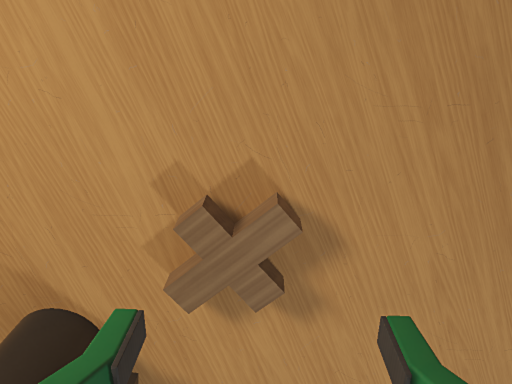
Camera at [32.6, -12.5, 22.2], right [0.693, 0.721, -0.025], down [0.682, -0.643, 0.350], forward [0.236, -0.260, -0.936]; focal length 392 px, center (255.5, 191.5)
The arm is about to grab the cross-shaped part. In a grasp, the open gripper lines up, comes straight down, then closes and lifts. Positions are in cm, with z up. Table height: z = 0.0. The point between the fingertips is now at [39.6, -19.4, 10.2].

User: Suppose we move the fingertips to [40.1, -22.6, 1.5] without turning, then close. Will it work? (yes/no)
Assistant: yes

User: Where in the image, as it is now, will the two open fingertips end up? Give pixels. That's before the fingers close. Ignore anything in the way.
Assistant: [158, 261] and [301, 264]

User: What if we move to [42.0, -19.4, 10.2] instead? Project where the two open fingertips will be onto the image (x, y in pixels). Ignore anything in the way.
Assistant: [191, 359] and [416, 365]

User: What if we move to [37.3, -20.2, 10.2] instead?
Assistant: [82, 297] and [320, 302]
